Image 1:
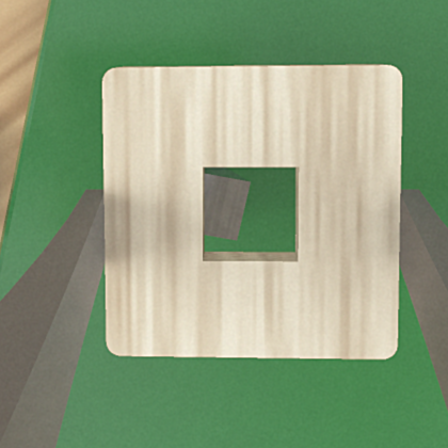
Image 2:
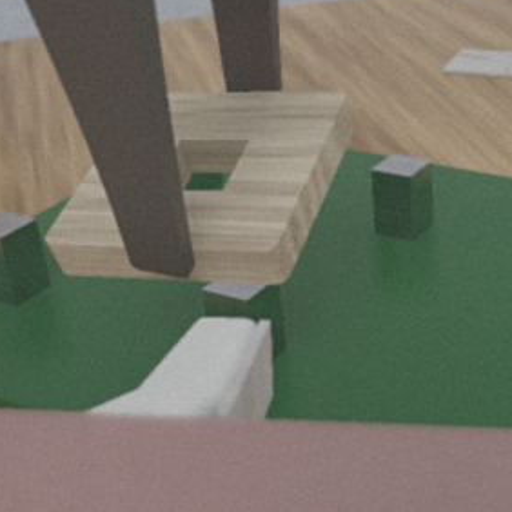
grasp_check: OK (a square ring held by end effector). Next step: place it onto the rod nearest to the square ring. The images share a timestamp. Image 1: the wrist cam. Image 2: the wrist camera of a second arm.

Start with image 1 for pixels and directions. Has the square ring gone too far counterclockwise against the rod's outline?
Yes
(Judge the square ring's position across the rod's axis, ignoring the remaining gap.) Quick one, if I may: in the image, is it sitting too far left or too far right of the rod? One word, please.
right
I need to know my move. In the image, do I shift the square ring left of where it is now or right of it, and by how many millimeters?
Left of it, 0.6 mm
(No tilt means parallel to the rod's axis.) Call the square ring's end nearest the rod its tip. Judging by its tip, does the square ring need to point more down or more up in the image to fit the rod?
up
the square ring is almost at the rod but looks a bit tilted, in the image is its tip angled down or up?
its tip is angled down.
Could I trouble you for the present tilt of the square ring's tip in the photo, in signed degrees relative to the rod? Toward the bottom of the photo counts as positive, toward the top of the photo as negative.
+4°
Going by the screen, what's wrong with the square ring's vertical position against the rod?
It's high
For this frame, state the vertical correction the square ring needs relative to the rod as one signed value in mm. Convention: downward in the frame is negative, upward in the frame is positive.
-3.5 mm
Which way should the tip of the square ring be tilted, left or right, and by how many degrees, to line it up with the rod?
Left, 17 degrees
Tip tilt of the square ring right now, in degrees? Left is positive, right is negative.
-17°
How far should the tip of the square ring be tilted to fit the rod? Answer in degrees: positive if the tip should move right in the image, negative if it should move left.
-17°
